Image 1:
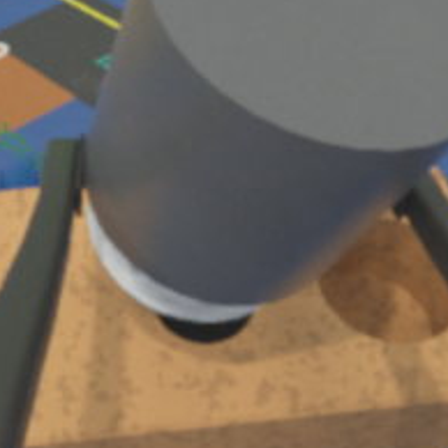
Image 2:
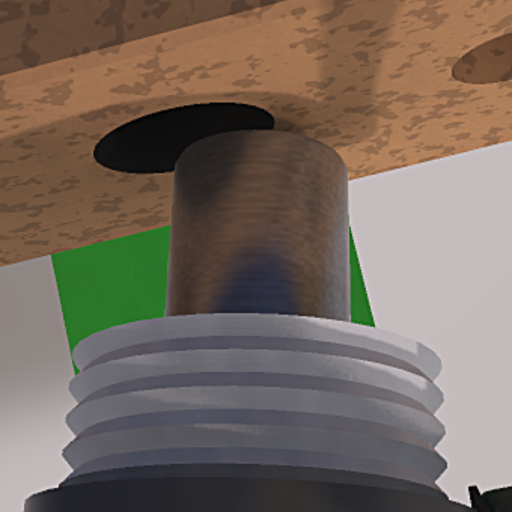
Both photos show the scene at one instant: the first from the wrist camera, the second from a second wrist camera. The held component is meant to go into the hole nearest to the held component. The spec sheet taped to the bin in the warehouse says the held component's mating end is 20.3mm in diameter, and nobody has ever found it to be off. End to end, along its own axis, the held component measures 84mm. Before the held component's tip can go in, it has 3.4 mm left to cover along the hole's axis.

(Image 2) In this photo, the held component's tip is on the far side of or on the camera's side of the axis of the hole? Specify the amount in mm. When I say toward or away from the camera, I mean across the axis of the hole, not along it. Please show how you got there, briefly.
Image 2: tip at (261, 165), hole at (184, 140)
Image 1: tip at (163, 269), hole at (203, 296)
Let g be the gap along the axis, d the offset away from image 2's camera, and s the offset to the right in image 2
s ≈ 8.1 mm
In image 2 it looks 4.6 mm out along the axis: 0.94 g + 0.34 d - 0.01 s = 4.6
In image 1 it looks 4.4 mm out along the axis: 0.48 g + 0.87 d - 0.12 s = 4.4
Solving: g = 3.4 mm, d = 4.3 mm
Answer: 4.3 mm to the far side
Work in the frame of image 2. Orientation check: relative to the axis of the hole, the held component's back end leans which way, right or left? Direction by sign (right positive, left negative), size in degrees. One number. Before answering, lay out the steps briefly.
Tip at (261, 165)
30 mm back along its center line: (254, 427)
If it were straight, that would be at (317, 426)
The difference has a component of 62.0 px left
At about 9.43 px/mm, that's 62.0 / 9.43 = 6.6 mm
Its back end leans asin(6.6 / 30) = 13° that way, so its tip points right
Answer: -13
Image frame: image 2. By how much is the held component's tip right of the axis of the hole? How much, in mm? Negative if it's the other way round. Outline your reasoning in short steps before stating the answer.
Tip at (261, 165), hole at (184, 140)
Gap along the axis ≈ 3.4 mm
Pushed straight in, it lands at (255, 138)
Its miss has a component of 69.5 px right
Scale that way ≈ 8.55 px/mm
Offset = 69.5 / 8.55 = 8.1 mm
Answer: 8.1
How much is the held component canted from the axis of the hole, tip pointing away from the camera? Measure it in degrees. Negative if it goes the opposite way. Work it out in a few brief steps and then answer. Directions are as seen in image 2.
If it were straight, the held component would be seen about 72° from end-on
It's seen about 66° from end-on
Its back end leans 72 - 66 = 6° towards the camera, so its tip points away from the camera
Answer: 6
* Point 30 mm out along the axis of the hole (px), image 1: (212, 215)
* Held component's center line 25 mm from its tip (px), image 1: (196, 214)
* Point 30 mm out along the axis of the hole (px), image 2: (234, 404)
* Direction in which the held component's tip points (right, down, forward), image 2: [0.03, -0.87, 0.49]
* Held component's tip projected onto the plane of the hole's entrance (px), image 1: (163, 278)
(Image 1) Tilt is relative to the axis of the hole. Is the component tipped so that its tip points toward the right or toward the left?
Its tip points toward the left.
